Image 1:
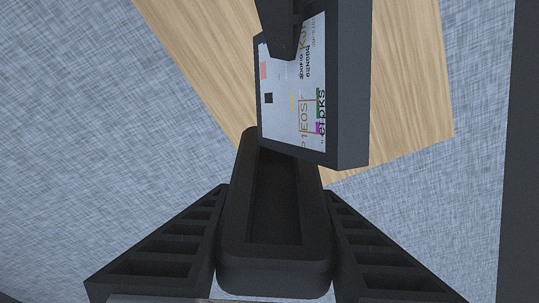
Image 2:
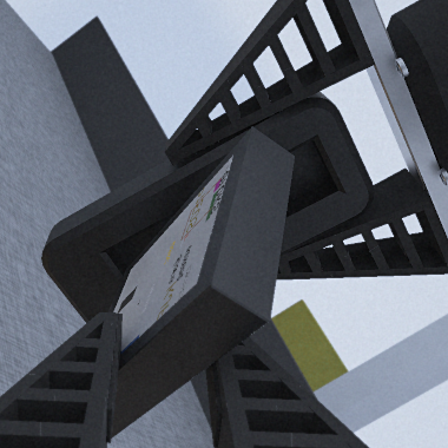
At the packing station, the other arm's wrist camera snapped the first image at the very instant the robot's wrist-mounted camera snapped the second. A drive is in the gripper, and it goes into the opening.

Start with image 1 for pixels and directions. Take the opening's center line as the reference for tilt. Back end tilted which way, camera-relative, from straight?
Away from the camera.

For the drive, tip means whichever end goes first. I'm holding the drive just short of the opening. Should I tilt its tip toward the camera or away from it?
Away from the camera.

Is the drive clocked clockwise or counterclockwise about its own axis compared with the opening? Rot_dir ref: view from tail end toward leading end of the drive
Counterclockwise

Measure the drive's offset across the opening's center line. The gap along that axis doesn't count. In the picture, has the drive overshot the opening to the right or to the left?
It has overshot to the right.

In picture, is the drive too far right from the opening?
Yes

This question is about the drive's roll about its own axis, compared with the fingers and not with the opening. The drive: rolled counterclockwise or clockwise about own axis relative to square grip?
Clockwise

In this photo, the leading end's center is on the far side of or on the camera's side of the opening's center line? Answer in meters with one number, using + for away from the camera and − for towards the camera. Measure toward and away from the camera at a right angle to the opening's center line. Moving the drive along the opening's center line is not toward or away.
0.0031

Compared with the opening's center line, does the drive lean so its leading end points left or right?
Right
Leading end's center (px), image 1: [301, 153]
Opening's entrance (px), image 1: [276, 178]
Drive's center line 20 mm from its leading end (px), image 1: [300, 105]
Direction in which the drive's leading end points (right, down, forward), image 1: [0.04, 0.98, 0.18]
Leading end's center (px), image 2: [199, 219]
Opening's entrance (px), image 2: [219, 224]
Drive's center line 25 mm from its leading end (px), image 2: [179, 283]
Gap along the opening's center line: 0.0122 m
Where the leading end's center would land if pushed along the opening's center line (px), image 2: [197, 202]
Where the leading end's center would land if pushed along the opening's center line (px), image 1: [298, 177]
